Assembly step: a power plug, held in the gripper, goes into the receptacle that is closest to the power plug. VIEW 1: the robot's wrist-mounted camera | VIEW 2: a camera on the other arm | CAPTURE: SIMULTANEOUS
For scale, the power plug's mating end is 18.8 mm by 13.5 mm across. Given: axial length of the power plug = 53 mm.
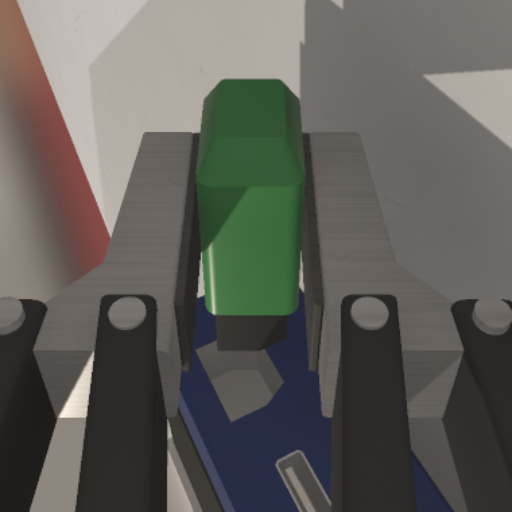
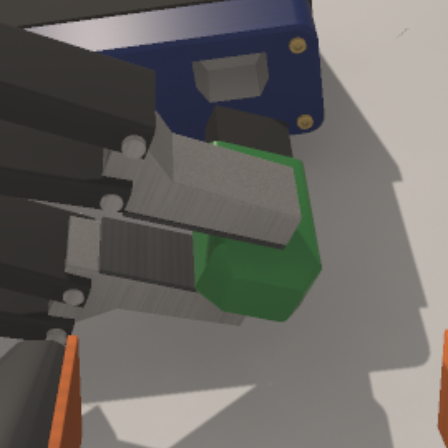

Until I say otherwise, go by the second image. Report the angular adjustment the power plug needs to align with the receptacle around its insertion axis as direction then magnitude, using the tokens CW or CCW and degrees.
CCW 27
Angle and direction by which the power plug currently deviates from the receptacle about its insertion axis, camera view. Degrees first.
27° clockwise
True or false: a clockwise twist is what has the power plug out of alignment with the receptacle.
True
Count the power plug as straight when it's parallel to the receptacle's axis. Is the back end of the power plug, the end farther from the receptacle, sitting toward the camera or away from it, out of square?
Away from it
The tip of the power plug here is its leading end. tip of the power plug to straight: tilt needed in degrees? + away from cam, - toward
+2°
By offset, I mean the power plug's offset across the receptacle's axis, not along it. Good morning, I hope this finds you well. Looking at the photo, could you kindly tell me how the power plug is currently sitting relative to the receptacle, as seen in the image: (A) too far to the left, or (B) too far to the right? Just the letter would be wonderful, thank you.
B
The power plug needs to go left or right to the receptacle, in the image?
Left
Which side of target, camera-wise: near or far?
Far.
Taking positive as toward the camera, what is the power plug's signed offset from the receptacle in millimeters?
-4 mm
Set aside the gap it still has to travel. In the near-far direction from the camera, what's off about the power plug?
It's too far from the camera.
